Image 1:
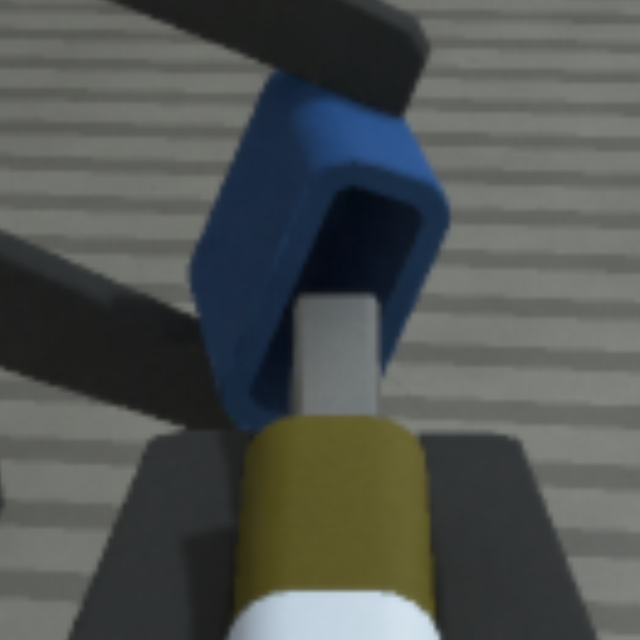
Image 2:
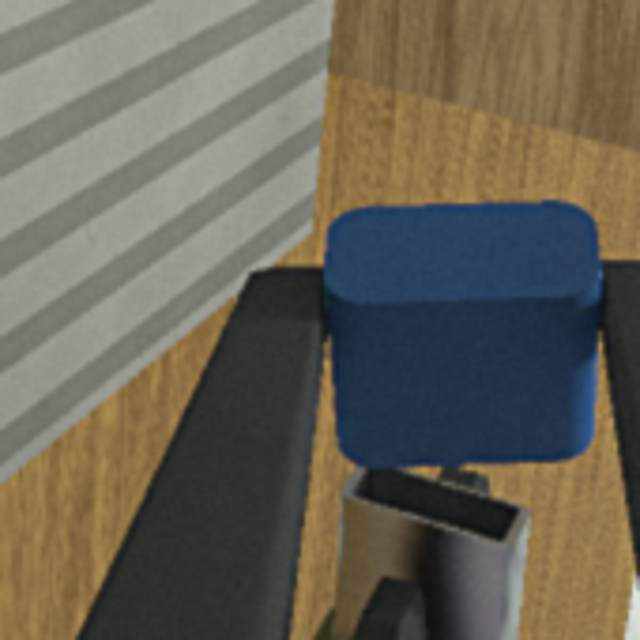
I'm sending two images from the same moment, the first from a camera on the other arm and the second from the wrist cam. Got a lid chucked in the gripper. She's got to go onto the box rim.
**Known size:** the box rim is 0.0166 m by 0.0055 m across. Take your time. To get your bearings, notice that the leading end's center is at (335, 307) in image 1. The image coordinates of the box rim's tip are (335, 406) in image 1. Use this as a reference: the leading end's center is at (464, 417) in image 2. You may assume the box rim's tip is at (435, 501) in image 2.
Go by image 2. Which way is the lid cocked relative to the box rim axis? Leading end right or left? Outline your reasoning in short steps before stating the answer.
Leading end at (464, 417)
20 mm back along its center line: (462, 250)
If it were straight, that would be at (481, 225)
The difference has a component of 17.3 px left
At about 12.37 px/mm, that's 17.3 / 12.37 = 1.4 mm
Its back end leans asin(1.4 / 20) = 4° that way, so its leading end points right
Final answer: right
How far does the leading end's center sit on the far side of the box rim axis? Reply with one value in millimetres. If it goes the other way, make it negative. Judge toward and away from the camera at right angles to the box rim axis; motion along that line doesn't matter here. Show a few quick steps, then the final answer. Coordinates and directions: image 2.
Image 2: leading end at (464, 417), box rim at (435, 501)
Image 1: leading end at (335, 307), box rim at (335, 406)
Let g be the gap along the axis, d the offset away from image 2's camera, and s the offset to the right in image 2
s ≈ 1.9 mm
In image 2 it looks 7.2 mm out along the axis: 0.73 g + 0.68 d - 0.01 s = 7.2
In image 1 it looks -0.1 mm across the axis (right is positive): 0.96 d + 0.3 s = -0.1
Solving: g = 10.5 mm, d = -0.7 mm
Final answer: -0.7
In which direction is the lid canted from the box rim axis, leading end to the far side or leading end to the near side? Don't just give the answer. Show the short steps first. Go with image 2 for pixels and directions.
If it were straight, the lid would be seen about 50° from end-on
It's seen about 41° from end-on
Its back end leans 50 - 41 = 9° to the near side, so its leading end points to the far side
Final answer: far side
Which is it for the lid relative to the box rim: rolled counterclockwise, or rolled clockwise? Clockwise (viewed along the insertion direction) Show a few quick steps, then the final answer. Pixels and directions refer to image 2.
Across its leading end, its midline runs from (336, 421) to (592, 412)
Matched to the box rim, that would run from (347, 384) to (586, 451)
So it's rolled about 22° counterclockwise
Final answer: counterclockwise
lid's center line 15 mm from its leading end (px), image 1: (302, 220)
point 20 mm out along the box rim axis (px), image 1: (336, 271)
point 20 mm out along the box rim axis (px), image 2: (450, 321)
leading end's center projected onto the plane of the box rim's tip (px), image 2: (456, 508)
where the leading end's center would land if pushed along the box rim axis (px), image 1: (335, 379)
